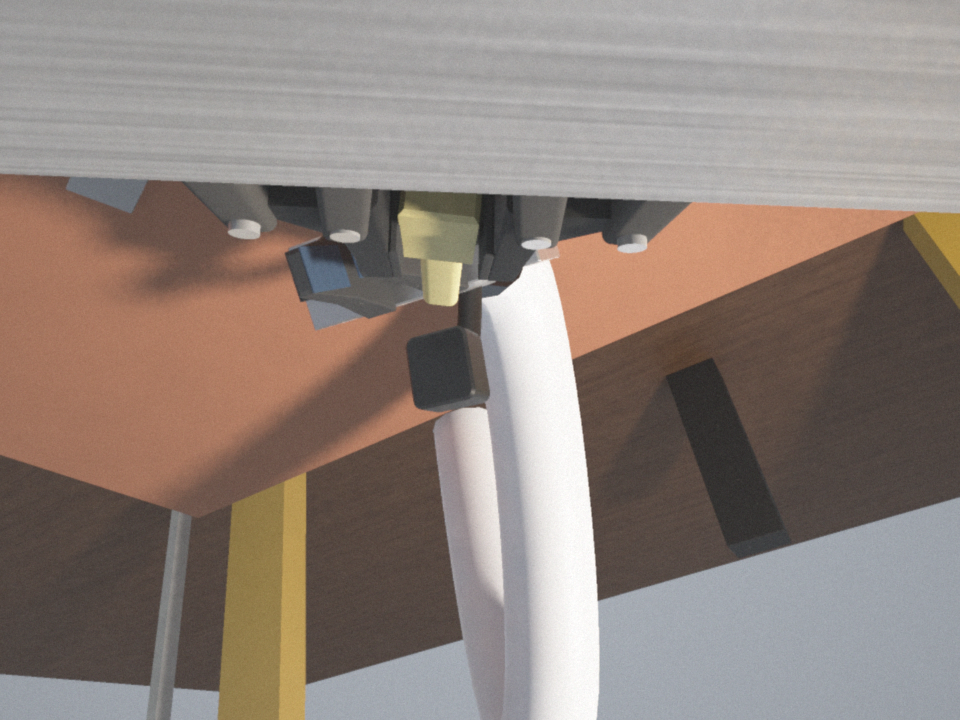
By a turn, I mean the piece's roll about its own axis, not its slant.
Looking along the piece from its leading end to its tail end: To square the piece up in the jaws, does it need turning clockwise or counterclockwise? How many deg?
clockwise, 4.8°
